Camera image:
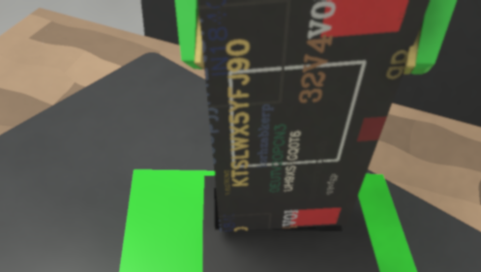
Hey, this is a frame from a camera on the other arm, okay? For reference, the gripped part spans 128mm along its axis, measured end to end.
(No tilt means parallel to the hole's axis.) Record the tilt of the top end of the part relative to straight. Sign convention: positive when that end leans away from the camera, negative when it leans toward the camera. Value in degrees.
-2°
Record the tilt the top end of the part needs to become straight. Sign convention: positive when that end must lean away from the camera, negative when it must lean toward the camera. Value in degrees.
2°
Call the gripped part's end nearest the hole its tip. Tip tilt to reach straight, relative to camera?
2° toward the camera.
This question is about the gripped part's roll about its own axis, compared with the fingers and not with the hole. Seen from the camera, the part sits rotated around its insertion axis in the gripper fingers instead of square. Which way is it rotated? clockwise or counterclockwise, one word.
counterclockwise
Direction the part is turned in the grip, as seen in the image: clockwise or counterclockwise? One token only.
counterclockwise
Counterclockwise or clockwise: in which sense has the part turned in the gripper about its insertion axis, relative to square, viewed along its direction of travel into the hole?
Counterclockwise
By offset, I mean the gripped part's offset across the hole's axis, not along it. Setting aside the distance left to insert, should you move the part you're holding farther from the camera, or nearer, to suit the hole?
Farther
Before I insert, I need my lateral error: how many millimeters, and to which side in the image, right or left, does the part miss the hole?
2 mm, right
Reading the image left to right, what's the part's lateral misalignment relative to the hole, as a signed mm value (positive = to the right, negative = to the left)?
+2 mm
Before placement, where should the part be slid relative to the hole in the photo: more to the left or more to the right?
It should be slid more to the left.
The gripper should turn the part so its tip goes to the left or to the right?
So the tip goes to the left.
